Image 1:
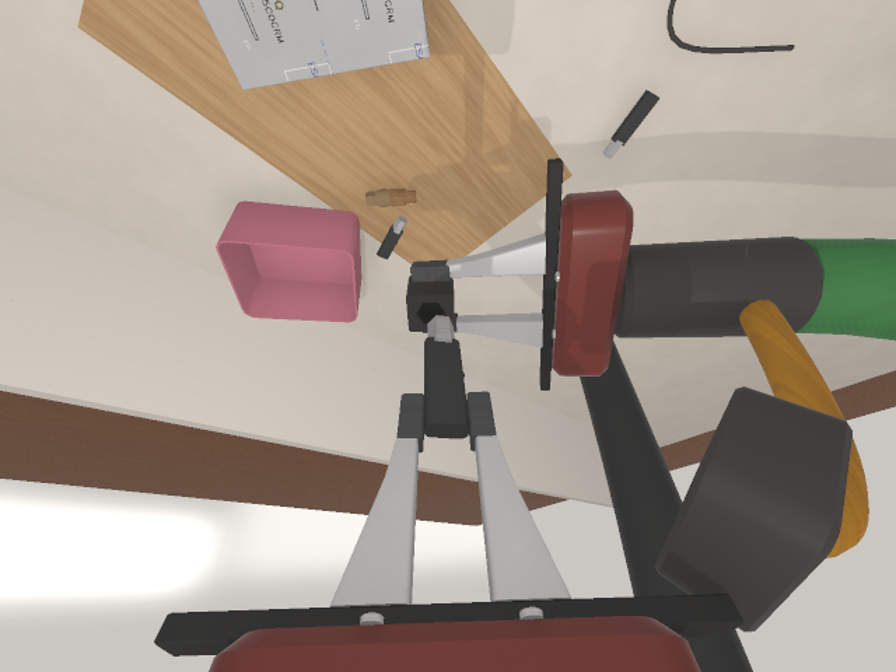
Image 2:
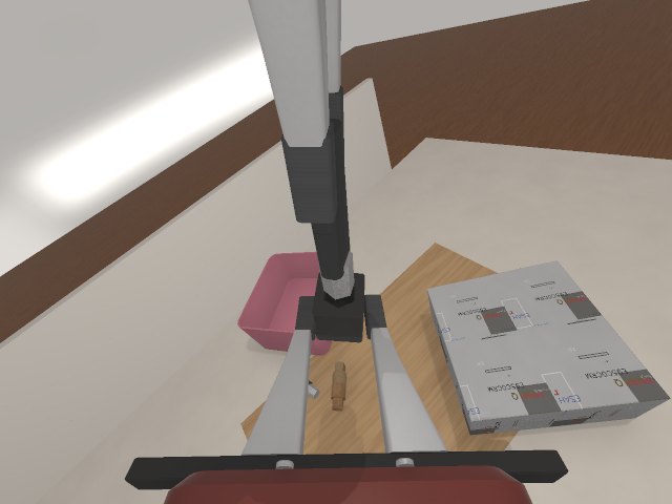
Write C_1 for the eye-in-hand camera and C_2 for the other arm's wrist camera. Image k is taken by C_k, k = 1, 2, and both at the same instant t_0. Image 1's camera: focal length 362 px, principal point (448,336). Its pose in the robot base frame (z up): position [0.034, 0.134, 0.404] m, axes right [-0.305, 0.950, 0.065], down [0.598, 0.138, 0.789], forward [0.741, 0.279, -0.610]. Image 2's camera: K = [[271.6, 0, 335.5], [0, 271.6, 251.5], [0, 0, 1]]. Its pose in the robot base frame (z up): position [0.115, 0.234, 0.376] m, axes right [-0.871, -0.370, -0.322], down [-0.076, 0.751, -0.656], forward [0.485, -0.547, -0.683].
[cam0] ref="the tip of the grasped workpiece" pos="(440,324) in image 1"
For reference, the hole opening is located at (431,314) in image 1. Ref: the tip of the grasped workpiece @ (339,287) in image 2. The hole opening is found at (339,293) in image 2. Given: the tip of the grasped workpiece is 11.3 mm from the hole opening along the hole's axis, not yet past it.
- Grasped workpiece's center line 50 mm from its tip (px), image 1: (445,398)
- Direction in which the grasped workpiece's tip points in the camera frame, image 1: [-0.05, -0.62, 0.78]
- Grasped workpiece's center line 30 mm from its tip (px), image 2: (332,236)
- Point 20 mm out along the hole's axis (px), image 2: (338,264)
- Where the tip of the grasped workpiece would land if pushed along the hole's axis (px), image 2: (340,302)
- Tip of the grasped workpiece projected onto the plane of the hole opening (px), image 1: (440,312)
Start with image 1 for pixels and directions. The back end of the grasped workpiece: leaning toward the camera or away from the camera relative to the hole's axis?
Away
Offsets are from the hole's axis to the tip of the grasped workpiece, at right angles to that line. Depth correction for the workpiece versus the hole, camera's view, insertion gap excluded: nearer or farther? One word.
farther
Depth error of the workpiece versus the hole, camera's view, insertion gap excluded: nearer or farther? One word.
nearer
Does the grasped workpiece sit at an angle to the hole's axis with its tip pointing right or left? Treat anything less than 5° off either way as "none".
none
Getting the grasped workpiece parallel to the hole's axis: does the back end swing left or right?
Left
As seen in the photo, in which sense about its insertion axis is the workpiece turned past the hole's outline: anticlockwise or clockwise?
clockwise
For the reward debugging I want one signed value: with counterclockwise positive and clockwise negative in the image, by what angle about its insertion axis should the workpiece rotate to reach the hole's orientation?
10°
